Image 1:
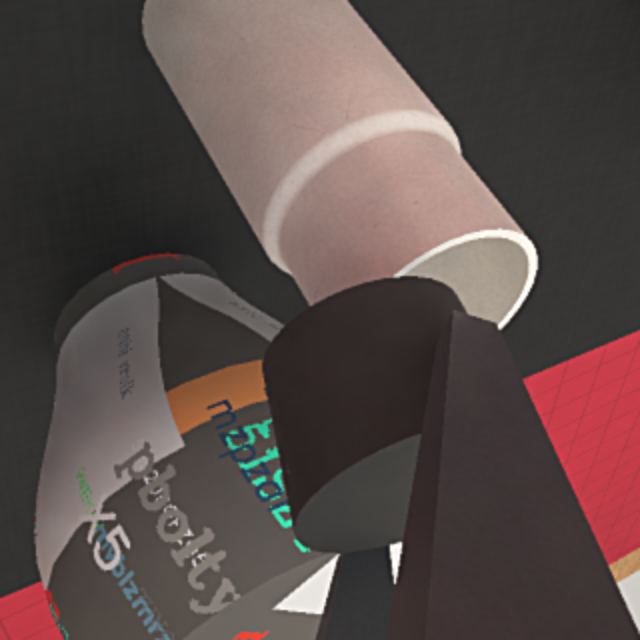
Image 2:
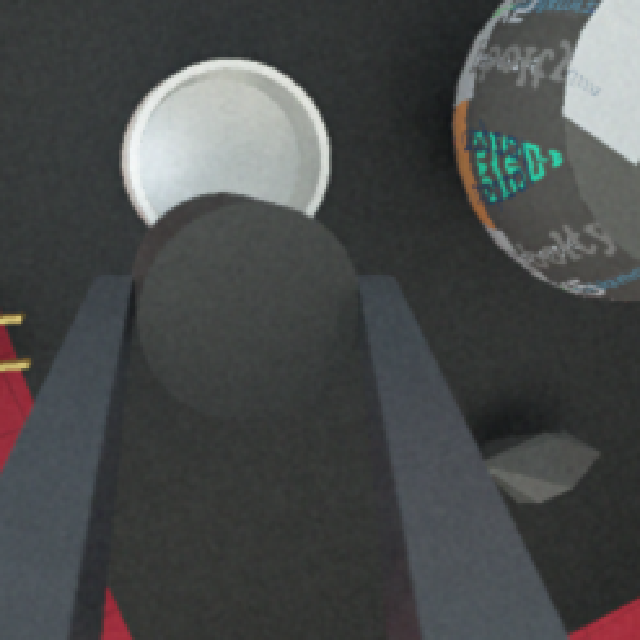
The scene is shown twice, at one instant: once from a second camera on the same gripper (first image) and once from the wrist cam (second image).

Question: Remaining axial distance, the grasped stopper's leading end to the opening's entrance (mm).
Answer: 6 mm

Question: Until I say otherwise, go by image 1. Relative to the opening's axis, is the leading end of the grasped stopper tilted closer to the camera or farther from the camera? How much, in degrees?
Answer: 0°

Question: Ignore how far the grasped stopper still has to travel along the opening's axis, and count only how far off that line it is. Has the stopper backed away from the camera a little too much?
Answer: No

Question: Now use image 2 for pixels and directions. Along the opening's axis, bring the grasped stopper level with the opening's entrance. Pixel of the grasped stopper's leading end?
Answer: (216, 273)

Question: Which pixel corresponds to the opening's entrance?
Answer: (230, 159)

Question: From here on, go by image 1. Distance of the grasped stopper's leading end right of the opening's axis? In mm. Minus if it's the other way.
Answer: -13

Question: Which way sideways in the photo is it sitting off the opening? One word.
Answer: left

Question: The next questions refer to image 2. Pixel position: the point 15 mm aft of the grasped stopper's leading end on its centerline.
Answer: (239, 299)

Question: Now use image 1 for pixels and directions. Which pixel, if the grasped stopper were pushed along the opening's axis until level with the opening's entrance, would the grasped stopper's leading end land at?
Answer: (346, 312)

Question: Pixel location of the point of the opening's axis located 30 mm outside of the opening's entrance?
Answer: (548, 461)

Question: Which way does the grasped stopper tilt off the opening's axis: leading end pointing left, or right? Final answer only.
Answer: Right

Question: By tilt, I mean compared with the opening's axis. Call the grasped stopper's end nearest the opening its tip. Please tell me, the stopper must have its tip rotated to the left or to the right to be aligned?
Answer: To the left.

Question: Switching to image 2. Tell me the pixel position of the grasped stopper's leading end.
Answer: (219, 277)

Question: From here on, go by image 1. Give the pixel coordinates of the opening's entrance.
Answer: (444, 311)

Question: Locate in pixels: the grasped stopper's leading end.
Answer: (363, 340)

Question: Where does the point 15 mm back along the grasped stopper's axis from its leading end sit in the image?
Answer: (398, 432)

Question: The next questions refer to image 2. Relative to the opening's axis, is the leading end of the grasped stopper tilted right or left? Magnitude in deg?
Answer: 7° left

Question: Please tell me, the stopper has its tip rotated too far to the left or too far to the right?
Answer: Too far to the left.

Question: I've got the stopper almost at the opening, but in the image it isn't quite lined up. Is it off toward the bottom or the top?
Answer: bottom

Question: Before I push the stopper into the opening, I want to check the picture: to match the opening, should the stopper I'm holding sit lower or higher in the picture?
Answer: higher
